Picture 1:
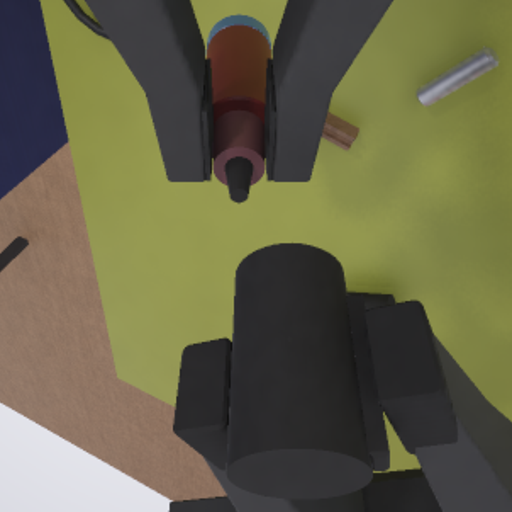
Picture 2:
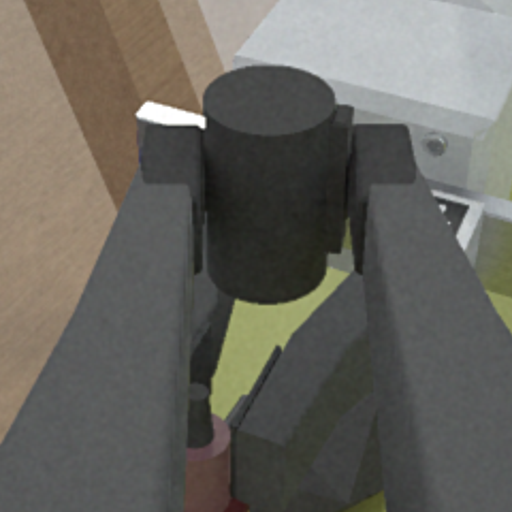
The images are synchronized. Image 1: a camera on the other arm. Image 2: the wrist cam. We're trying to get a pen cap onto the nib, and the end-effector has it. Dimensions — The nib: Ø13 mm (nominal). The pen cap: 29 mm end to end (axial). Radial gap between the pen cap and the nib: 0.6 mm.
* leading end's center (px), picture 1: (289, 276)
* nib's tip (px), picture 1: (239, 196)
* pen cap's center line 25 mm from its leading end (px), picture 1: (297, 438)
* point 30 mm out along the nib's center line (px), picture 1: (239, 319)
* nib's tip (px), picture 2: (196, 391)
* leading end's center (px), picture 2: (266, 266)
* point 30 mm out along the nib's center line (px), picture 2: (204, 237)
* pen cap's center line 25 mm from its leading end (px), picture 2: (268, 125)
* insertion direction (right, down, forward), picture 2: [-0.06, 0.84, 0.54]
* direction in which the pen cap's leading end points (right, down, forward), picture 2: [0.00, 0.81, 0.58]
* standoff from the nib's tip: 25 mm
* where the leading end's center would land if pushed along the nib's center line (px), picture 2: (256, 391)
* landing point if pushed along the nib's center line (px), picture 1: (279, 179)

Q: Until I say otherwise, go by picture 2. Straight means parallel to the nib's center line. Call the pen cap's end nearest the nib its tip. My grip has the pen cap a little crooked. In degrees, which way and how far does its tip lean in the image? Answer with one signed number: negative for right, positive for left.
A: -3°

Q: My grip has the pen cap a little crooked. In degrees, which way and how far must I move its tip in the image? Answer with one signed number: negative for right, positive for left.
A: 3°

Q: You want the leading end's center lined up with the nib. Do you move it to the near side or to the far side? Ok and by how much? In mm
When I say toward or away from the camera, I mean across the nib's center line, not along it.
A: near side, 1 mm

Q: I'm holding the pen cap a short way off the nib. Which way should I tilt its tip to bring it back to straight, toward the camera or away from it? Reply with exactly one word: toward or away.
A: toward

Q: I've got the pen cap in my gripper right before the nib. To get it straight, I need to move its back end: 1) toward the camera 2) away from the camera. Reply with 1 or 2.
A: 2

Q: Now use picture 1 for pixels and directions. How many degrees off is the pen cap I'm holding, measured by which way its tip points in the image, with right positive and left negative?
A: 2°

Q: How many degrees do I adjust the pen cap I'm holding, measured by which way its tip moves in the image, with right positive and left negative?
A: -2°
